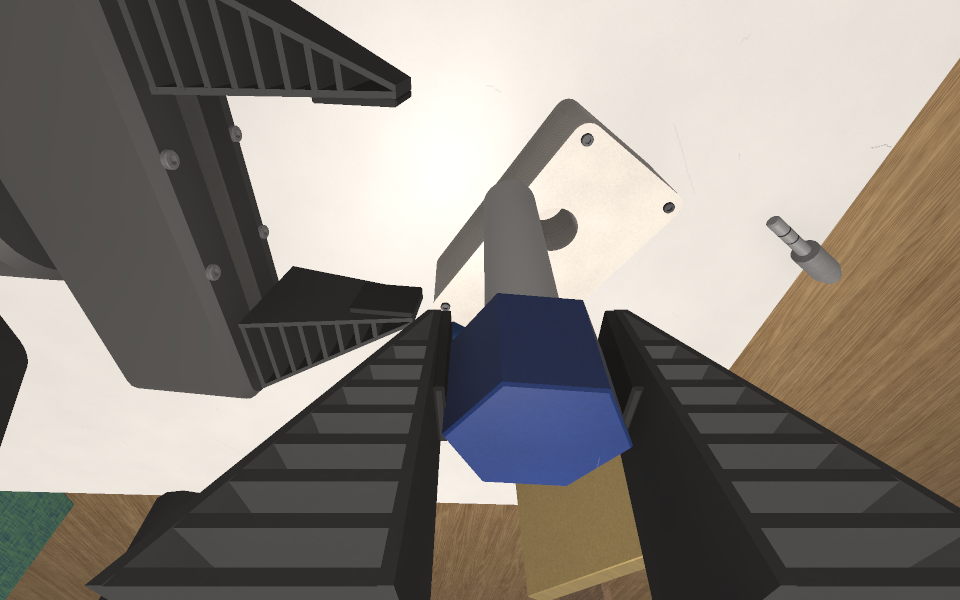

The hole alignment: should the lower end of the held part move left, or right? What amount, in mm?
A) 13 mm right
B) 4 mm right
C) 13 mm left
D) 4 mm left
A

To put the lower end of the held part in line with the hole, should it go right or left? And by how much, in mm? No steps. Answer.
Right, 13 mm

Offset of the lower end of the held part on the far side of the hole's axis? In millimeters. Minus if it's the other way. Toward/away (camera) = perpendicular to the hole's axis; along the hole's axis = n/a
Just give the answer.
-21

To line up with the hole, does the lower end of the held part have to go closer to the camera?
No

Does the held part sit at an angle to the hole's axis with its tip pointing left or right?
Right

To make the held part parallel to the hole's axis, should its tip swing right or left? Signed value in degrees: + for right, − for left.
-2
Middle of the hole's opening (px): (553, 230)
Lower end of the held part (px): (509, 205)
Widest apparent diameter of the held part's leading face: 52 px
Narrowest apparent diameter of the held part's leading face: 48 px
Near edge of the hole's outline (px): (548, 209)
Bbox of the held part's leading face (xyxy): [483, 180, 535, 228]
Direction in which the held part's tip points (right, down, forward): [0.00, -0.62, 0.78]
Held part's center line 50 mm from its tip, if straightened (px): (527, 291)
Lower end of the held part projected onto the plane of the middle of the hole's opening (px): (506, 193)
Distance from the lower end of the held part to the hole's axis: 25 mm
